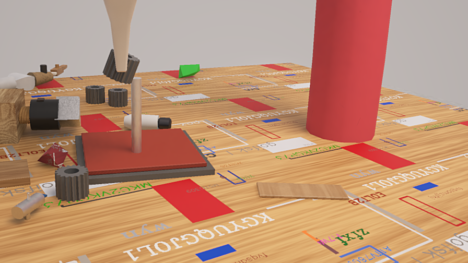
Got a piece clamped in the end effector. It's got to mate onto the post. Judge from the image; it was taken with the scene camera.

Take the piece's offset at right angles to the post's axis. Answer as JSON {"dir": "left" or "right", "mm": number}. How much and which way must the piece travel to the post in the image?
{"dir": "right", "mm": 15.4}
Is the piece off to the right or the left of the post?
It's off to the left.
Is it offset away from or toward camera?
Toward
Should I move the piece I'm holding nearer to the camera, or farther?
I should move it farther.
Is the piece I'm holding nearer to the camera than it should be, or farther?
It's nearer than it should be.
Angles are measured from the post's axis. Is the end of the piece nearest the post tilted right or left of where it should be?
left
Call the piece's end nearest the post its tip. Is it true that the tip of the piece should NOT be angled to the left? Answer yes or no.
yes
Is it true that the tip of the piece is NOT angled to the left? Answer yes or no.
no
